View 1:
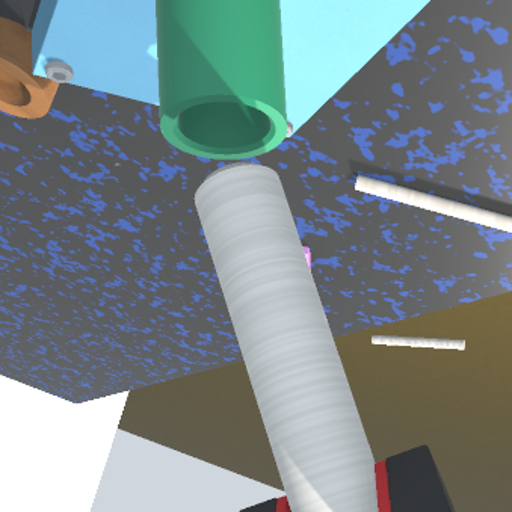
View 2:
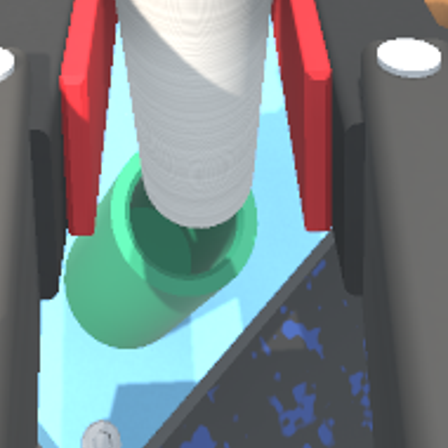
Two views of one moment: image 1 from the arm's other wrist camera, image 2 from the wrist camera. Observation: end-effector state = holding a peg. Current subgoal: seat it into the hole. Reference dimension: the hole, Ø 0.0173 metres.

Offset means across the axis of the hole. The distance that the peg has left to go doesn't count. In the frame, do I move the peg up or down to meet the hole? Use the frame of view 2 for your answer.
down

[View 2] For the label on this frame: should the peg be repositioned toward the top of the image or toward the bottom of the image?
Bottom
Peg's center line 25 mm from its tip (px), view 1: (273, 300)
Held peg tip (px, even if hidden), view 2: (198, 172)
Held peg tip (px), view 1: (234, 181)
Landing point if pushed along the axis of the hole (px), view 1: (232, 138)
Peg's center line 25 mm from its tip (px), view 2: (196, 117)
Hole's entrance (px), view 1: (224, 129)

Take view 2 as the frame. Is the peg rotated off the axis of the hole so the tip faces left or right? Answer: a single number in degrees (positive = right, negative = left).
14.9

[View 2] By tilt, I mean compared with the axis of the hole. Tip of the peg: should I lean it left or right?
Left.
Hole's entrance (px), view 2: (185, 213)
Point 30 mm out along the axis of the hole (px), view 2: (238, 153)
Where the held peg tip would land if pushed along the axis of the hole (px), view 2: (184, 189)

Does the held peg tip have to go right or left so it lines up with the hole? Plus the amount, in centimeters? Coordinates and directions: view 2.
0.01 cm right
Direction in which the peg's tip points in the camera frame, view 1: [-0.31, -0.94, 0.17]
